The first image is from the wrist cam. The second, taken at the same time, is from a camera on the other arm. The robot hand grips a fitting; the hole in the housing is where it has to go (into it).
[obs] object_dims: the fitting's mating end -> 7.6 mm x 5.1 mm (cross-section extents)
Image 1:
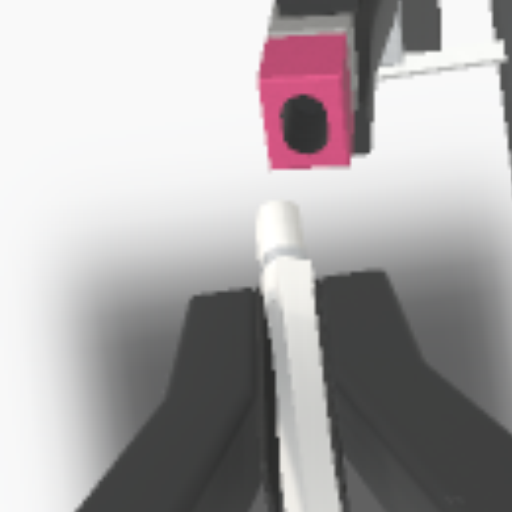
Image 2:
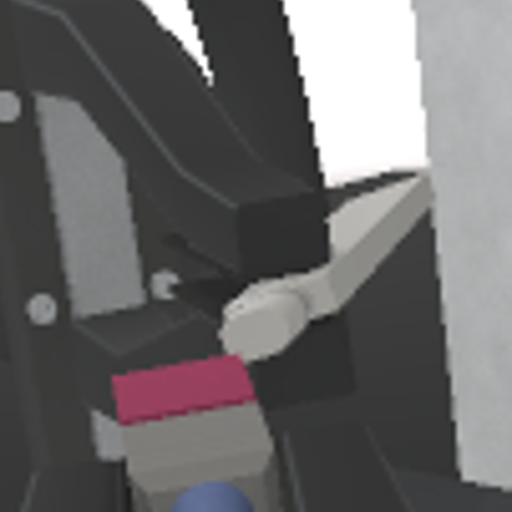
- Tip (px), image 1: [277, 217]
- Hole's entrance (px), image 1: [304, 125]
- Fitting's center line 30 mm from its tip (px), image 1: [305, 442]
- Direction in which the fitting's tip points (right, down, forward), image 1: [-0.12, -0.88, 0.47]
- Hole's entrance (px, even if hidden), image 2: [183, 410]
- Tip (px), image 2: [255, 334]
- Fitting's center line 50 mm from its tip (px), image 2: [357, 233]
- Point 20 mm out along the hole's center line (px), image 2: [165, 338]
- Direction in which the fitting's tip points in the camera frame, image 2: [-0.26, 0.38, -0.89]
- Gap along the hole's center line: 7 mm
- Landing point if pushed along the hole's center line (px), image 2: [264, 358]
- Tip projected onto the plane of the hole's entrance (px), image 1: [281, 187]
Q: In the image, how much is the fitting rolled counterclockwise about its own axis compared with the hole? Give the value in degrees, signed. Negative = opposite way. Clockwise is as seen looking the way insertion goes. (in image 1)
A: -15
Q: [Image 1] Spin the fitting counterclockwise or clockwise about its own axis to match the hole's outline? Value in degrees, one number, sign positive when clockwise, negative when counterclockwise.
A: -15
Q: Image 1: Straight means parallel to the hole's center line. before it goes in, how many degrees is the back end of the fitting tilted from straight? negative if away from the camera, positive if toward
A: -20°
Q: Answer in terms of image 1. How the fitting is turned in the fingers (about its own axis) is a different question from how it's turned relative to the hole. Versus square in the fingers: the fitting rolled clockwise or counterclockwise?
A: Clockwise
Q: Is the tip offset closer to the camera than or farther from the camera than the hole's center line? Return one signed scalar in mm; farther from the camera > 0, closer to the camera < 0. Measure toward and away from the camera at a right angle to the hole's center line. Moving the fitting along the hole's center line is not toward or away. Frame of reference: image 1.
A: 9
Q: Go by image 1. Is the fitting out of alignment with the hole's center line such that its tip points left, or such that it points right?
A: Left
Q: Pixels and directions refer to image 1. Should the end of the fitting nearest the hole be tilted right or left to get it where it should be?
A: right
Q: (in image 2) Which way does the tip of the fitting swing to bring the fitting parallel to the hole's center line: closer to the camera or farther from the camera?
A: Farther
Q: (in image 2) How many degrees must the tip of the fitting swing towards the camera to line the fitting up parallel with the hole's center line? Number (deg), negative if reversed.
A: -12
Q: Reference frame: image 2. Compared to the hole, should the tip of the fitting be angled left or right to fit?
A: Right.
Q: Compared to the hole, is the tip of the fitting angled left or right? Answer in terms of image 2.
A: Left.
